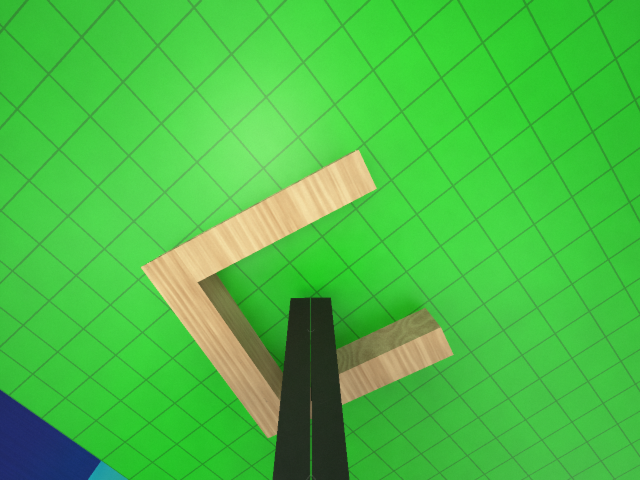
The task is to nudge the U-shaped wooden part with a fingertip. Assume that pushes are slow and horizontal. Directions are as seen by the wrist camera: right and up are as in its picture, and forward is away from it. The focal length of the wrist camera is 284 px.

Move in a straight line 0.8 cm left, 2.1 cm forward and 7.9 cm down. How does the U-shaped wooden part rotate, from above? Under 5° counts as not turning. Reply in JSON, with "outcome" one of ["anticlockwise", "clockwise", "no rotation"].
{"outcome": "clockwise"}

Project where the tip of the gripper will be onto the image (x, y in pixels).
[296, 454]
